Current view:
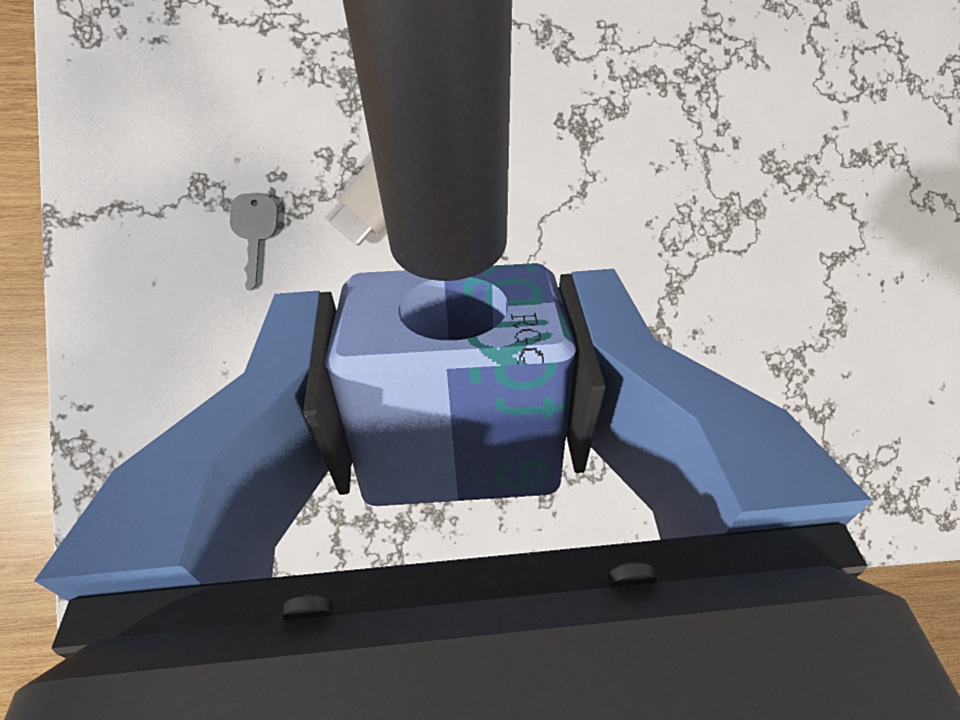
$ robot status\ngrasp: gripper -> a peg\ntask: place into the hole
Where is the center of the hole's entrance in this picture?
[453, 306]
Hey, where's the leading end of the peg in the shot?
[449, 249]
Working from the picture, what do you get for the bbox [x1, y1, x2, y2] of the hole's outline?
[398, 276, 507, 340]
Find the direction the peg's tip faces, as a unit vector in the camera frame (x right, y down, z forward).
[0.02, 0.61, 0.79]
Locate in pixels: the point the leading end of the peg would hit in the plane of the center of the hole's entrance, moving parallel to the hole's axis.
[453, 306]
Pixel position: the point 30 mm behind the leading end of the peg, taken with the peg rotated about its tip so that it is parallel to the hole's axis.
[433, 17]
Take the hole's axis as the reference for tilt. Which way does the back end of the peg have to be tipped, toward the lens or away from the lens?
Away from the lens
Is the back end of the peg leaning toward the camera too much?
Yes
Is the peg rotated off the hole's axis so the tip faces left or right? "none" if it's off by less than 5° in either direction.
none
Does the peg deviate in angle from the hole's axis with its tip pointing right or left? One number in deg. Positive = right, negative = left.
1
